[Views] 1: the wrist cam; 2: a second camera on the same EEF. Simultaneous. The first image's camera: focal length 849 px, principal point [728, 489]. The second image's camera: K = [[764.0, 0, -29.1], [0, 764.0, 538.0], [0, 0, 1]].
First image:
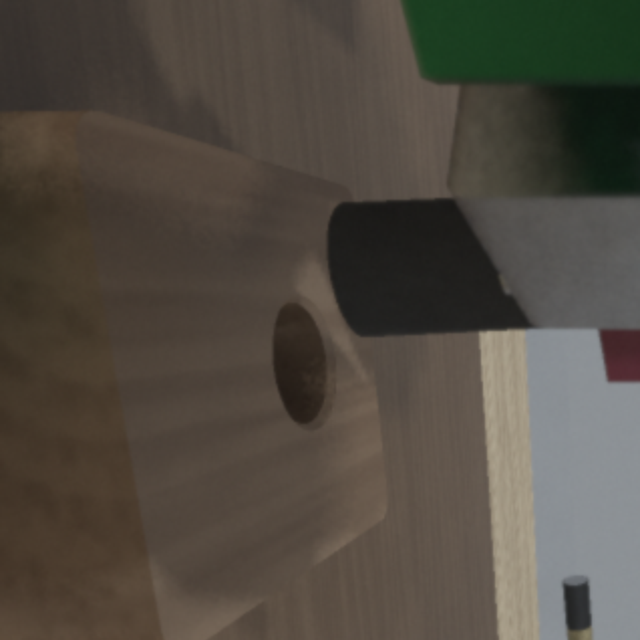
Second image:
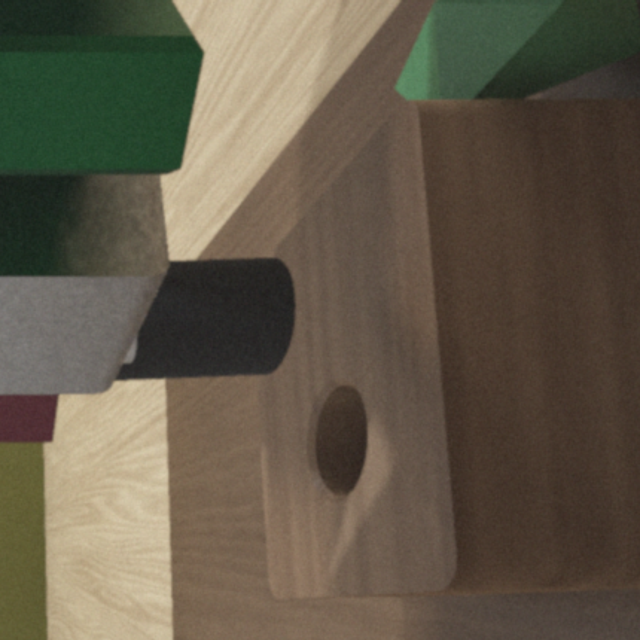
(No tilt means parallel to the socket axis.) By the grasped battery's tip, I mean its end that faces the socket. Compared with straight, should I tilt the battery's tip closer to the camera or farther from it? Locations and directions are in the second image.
Closer to the camera.

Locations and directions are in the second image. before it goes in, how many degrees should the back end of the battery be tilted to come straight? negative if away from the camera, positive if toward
-2.1°

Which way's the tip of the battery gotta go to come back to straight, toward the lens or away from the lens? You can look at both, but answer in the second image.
Toward

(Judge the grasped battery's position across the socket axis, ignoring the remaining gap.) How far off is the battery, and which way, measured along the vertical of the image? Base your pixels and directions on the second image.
16.2 mm toward the top

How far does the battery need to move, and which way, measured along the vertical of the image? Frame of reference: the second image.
16.2 mm toward the bottom

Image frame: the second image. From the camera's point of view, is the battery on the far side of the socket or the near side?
The near side

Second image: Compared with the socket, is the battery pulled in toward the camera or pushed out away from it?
Pulled in

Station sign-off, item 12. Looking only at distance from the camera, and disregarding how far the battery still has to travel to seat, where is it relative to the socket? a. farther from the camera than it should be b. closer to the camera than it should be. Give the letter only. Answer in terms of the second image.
b
